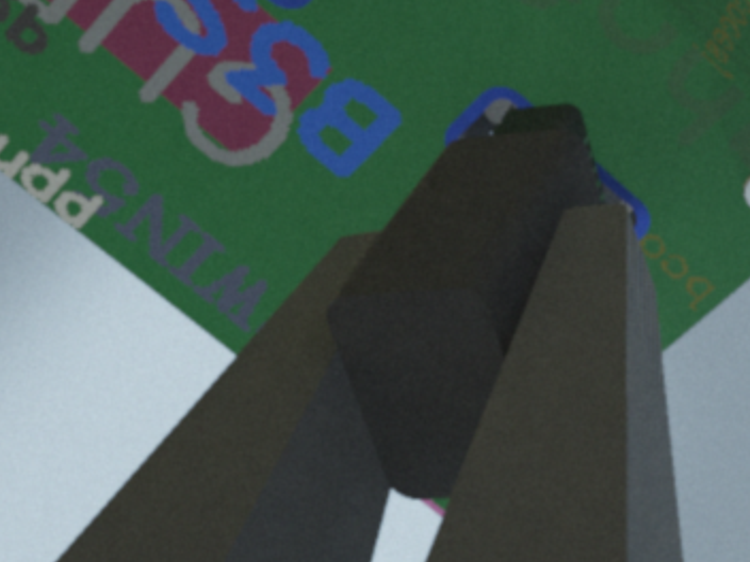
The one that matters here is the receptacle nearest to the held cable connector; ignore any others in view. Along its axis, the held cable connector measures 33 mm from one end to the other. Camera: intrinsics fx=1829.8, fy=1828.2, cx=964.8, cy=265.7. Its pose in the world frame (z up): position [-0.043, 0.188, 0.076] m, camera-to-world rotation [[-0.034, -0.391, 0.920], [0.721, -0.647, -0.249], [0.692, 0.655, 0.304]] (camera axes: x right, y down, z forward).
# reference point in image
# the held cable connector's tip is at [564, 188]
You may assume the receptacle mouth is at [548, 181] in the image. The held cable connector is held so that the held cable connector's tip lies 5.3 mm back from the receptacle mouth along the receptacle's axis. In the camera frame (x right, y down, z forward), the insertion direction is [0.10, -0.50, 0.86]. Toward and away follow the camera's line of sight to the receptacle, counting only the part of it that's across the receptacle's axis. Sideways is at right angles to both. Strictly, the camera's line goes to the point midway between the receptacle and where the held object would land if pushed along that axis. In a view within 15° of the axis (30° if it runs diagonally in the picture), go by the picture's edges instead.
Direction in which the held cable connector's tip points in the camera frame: [0.10, -0.50, 0.86]
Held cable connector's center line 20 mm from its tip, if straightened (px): [492, 306]
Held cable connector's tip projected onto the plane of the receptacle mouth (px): [581, 161]
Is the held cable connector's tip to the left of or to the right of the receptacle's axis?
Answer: Right
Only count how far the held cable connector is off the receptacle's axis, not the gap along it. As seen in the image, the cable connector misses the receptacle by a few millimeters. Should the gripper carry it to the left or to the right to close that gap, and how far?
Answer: To the left, 1.6 mm
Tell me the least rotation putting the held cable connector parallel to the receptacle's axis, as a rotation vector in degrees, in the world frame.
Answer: [0, 0, 0]
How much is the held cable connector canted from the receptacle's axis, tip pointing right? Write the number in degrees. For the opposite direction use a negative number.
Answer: 0
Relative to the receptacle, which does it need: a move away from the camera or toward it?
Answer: away
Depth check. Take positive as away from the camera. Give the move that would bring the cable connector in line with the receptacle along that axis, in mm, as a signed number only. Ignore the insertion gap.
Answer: +3.7
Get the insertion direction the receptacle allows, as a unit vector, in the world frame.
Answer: [0.98, 0.18, 0.00]
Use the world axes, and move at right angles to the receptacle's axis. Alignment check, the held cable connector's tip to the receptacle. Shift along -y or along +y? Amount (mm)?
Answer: 3.9 mm -y
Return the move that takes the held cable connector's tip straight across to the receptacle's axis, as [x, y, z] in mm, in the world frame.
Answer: [0.7, -3.9, -0.8]
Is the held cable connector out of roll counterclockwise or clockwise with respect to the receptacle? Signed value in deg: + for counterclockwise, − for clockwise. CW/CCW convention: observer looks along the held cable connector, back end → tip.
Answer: -36
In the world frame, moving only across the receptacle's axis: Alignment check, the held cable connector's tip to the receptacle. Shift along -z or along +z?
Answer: -z
